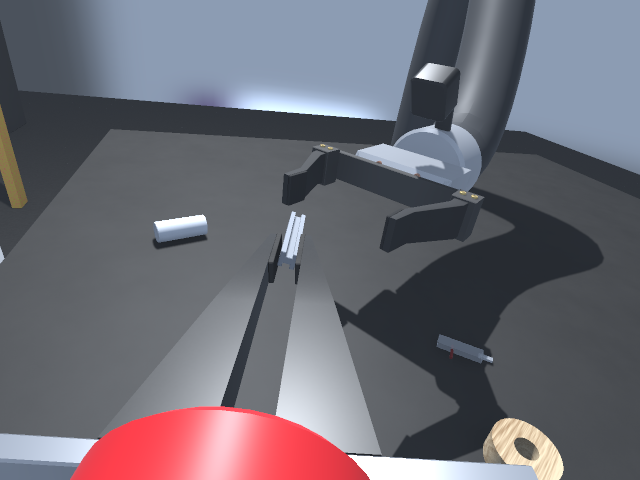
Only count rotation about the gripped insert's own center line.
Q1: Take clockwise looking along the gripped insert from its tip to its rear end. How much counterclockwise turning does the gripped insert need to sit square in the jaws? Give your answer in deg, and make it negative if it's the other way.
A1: -15
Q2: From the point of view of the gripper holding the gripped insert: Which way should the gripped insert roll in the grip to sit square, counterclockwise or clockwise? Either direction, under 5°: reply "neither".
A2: counterclockwise
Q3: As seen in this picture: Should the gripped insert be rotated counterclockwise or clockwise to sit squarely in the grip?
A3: counterclockwise
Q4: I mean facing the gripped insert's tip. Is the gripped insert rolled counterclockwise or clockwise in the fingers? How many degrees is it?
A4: counterclockwise, 15°
